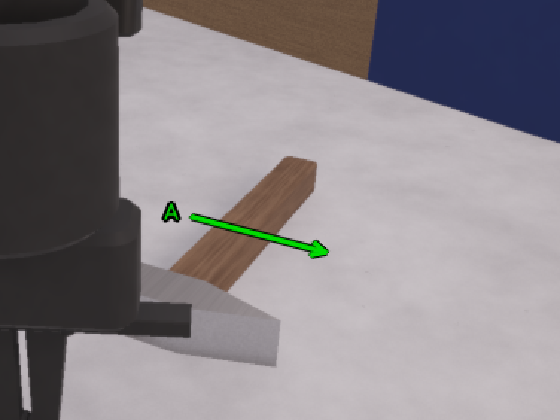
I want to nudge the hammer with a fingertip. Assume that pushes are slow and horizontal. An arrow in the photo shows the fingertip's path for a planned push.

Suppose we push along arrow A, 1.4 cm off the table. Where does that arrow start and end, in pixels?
From [192, 217] to [324, 252]

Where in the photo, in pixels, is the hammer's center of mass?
[172, 296]

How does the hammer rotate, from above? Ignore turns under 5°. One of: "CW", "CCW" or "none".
CW
